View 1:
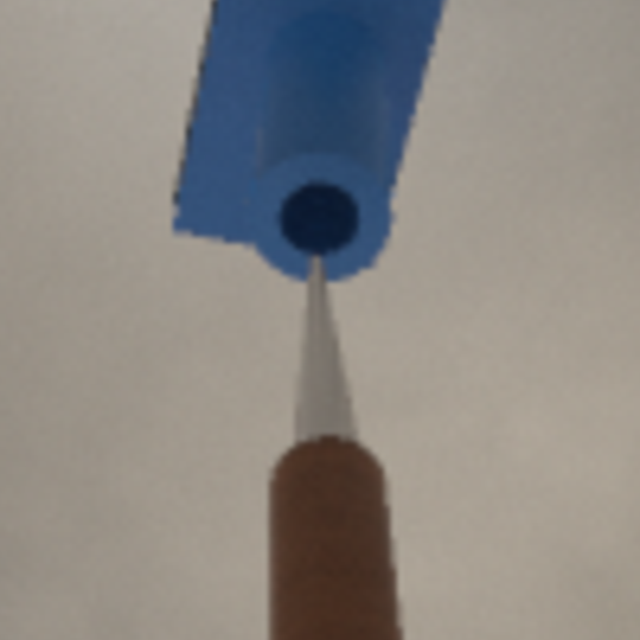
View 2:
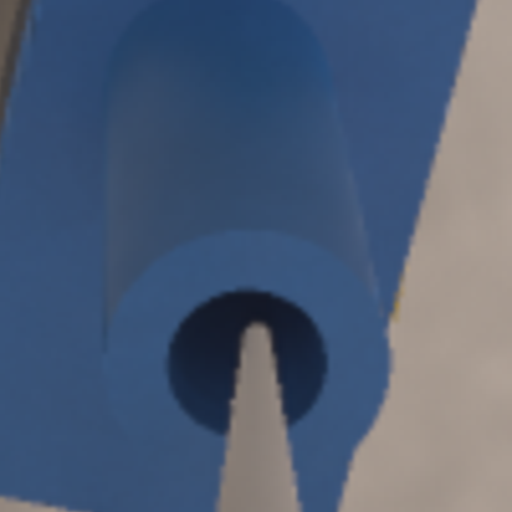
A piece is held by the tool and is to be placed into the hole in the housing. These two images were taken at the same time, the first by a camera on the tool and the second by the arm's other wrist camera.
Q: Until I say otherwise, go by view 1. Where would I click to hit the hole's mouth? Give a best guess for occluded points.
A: [319, 219]

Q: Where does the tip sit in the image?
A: [316, 261]

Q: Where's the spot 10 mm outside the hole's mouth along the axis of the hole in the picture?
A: [318, 253]

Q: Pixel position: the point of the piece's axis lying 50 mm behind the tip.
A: [327, 475]

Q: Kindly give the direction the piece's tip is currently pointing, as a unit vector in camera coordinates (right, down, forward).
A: [-0.04, -0.64, 0.77]

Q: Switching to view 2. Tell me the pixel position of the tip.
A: [256, 335]

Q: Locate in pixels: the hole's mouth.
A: [247, 364]

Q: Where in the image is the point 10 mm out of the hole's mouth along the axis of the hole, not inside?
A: [253, 426]

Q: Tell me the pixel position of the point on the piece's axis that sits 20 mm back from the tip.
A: [258, 472]

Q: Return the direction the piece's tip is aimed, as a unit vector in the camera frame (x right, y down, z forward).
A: [0.04, -0.33, 0.94]

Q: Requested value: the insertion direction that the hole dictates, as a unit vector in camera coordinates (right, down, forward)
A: [0.00, -0.31, 0.95]

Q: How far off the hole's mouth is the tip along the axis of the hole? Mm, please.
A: 4.5 mm

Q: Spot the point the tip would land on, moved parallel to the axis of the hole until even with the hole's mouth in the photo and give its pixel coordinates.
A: [253, 309]

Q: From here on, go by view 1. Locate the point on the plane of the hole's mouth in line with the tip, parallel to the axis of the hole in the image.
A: [316, 245]

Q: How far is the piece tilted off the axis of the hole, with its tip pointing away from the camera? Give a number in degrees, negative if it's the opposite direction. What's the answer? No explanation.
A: 1

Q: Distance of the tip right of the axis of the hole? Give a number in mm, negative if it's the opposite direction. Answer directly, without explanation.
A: -0.2

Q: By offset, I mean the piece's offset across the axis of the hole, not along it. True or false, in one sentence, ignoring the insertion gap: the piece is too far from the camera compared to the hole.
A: True, it is too far from the camera.

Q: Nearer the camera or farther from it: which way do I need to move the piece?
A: Nearer the camera.

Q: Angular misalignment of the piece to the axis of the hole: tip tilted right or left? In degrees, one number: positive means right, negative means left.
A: -2

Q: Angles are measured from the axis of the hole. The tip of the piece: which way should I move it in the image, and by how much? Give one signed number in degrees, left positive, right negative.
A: -2°
